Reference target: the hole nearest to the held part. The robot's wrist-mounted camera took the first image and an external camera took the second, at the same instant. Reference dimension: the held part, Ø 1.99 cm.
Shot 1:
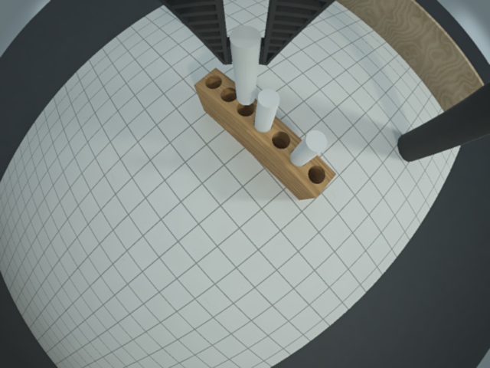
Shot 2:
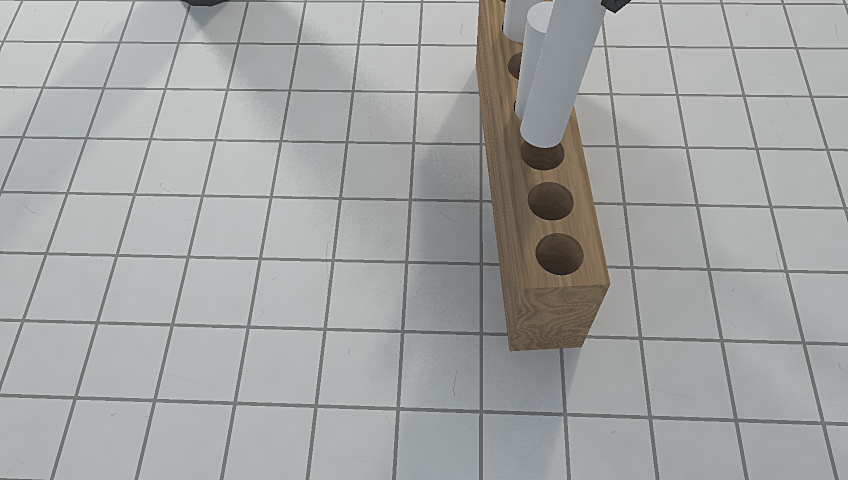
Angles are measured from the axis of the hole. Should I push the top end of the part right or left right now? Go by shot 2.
Left
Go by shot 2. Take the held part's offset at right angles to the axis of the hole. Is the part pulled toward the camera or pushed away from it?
pulled
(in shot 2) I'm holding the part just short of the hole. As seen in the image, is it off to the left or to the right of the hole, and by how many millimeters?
To the left, 2.4 mm
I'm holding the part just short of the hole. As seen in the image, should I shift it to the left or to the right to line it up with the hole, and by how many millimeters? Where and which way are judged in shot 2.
To the right, 2.4 mm
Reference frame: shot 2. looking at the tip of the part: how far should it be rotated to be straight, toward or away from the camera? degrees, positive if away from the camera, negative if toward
+7°
